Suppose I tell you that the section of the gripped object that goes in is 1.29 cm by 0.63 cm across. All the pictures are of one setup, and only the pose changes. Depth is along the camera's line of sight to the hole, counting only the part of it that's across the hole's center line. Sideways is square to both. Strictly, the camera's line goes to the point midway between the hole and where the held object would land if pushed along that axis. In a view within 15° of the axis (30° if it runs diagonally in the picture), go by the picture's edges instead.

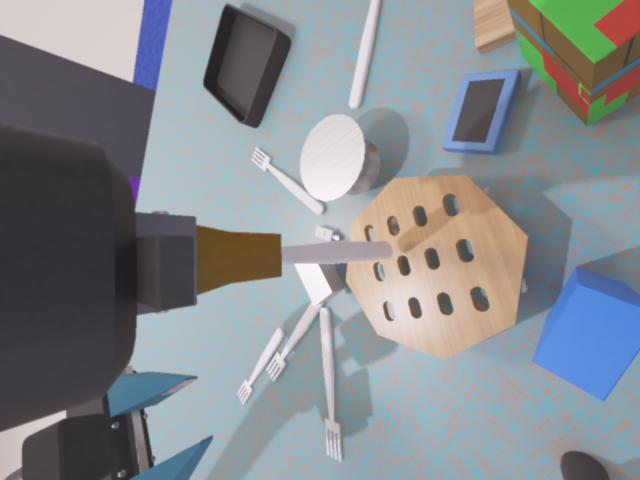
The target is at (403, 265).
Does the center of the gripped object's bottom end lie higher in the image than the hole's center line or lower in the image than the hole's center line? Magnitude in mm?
Higher, 12.5 mm
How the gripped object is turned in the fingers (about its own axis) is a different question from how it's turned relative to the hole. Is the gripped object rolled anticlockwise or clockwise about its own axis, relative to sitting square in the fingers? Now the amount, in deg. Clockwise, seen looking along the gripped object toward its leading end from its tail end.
Anticlockwise, 16.8°
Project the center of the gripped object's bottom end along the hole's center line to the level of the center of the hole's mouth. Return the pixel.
(395, 249)

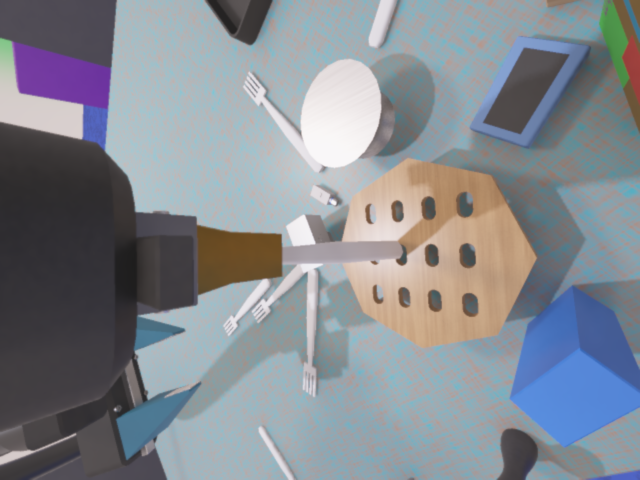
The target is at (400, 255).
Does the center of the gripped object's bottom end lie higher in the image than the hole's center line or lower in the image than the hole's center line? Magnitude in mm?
Higher, 4.0 mm
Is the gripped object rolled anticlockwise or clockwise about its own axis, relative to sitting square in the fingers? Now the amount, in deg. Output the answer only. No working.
Anticlockwise, 16.5°
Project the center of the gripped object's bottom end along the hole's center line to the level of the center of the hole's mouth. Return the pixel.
(400, 249)
